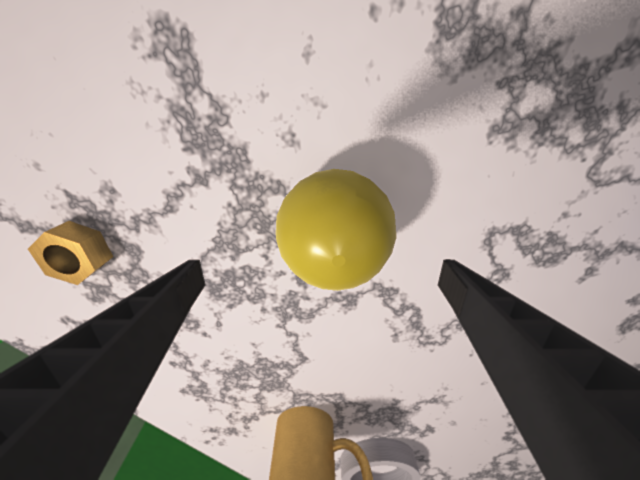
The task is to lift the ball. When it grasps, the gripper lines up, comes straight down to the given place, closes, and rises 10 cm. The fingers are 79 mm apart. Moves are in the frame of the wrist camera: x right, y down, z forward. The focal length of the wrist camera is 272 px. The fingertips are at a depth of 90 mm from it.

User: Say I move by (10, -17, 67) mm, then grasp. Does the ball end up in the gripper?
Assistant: Yes.

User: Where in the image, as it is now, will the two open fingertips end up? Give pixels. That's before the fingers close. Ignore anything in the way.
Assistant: (269, 230) and (405, 230)

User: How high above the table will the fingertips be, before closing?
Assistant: 43 mm
